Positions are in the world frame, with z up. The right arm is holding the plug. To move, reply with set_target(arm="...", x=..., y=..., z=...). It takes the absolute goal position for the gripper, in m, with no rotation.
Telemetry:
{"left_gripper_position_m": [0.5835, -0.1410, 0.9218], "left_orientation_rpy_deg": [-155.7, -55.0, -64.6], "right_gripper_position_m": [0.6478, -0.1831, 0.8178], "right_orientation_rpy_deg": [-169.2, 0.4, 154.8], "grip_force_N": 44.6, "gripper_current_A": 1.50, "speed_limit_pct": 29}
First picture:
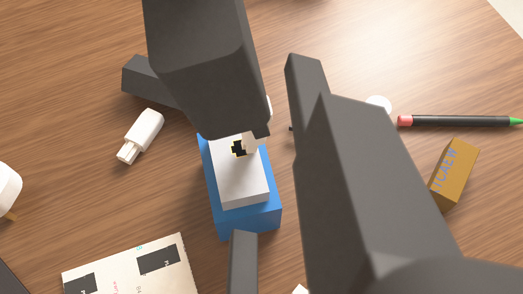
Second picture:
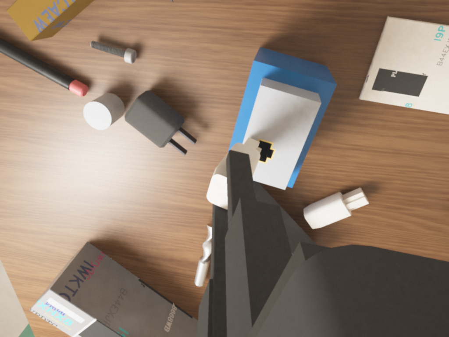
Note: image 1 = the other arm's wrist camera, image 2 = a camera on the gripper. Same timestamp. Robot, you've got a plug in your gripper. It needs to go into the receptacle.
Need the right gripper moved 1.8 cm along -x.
set_target(arm="right", x=0.6298, y=-0.1831, z=0.8178)
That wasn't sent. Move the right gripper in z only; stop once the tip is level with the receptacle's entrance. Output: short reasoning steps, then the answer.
Now at [0.6478, -0.1831, 0.8178]
Move by [0.0000, 0.0000, -0.0008]
x: 0.6478 + 0.0000 = 0.6478
y: -0.1831 + 0.0000 = -0.1831
z: 0.8178 - 0.0008 = 0.8170
Answer: set_target(arm="right", x=0.6478, y=-0.1831, z=0.8170)
